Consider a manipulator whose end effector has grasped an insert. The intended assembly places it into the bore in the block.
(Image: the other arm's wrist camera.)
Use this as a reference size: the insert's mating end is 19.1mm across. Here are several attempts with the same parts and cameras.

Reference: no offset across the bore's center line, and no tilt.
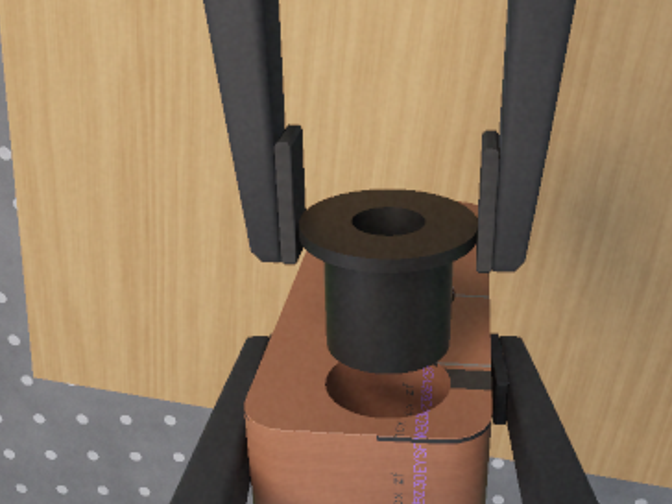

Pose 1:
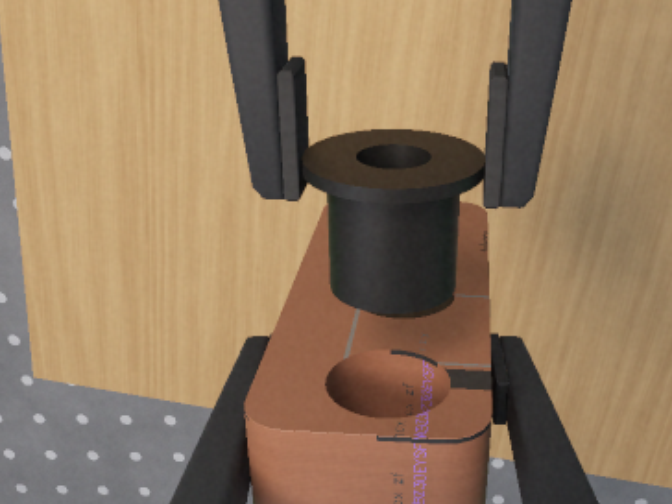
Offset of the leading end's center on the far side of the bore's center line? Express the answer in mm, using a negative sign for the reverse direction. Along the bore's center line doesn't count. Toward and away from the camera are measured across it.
1.8

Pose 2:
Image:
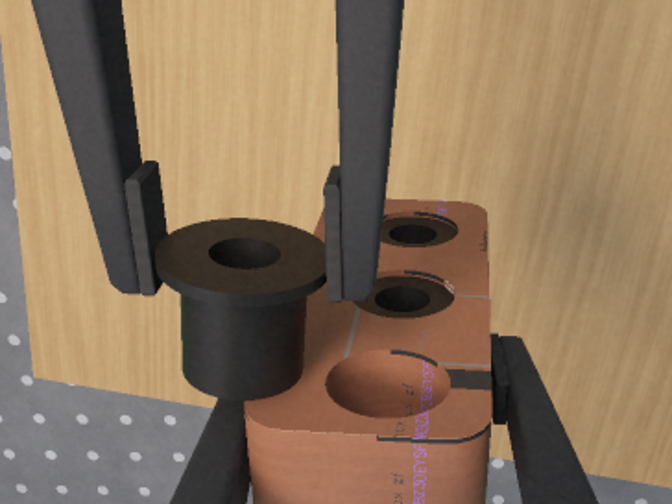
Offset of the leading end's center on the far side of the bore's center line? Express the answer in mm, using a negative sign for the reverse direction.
3.9

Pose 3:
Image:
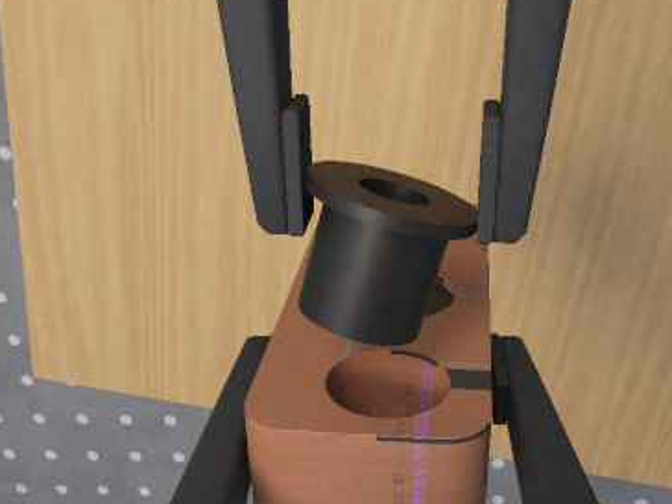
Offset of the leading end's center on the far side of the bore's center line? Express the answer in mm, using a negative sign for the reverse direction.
-0.5

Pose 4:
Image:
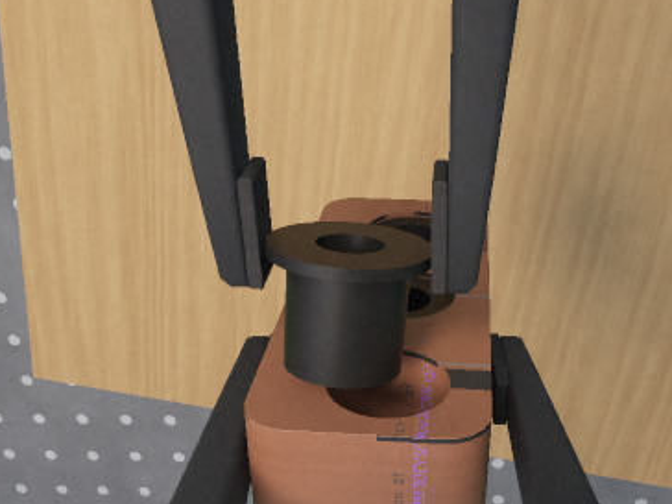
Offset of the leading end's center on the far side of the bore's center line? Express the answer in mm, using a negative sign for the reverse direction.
3.1

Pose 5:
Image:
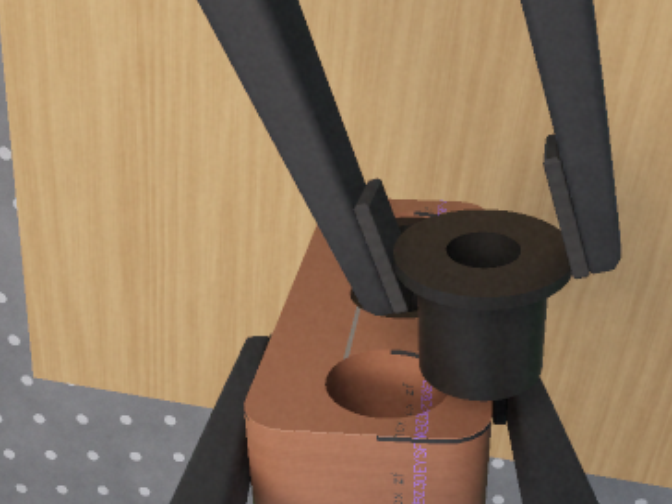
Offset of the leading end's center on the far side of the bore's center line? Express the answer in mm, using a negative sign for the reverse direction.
-0.5

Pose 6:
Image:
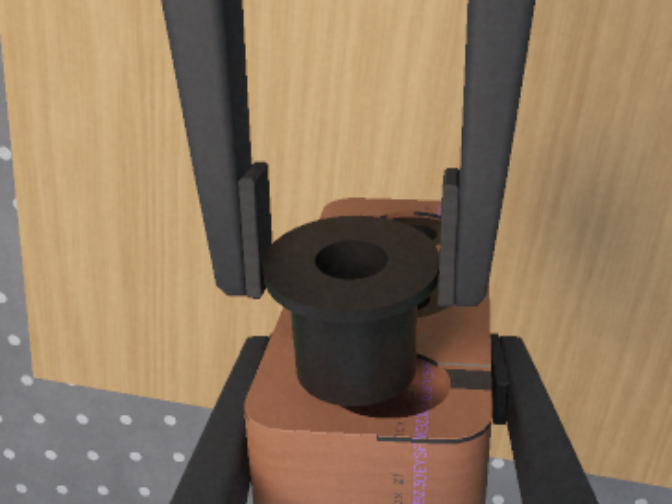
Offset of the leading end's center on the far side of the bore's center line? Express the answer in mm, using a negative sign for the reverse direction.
0.8

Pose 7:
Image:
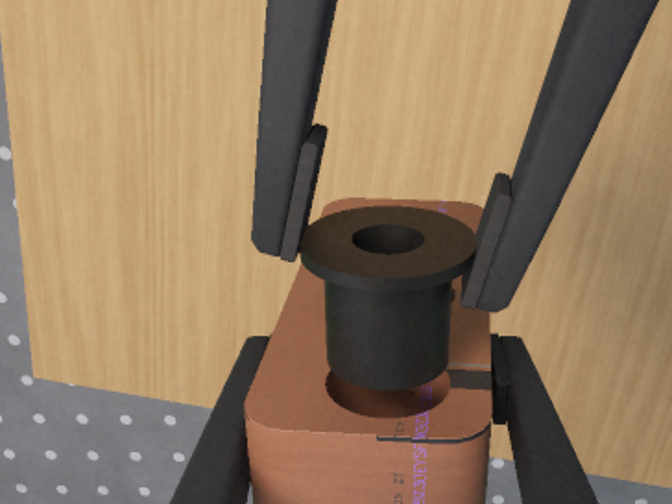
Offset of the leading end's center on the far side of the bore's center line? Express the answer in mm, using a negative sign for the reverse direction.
-0.2
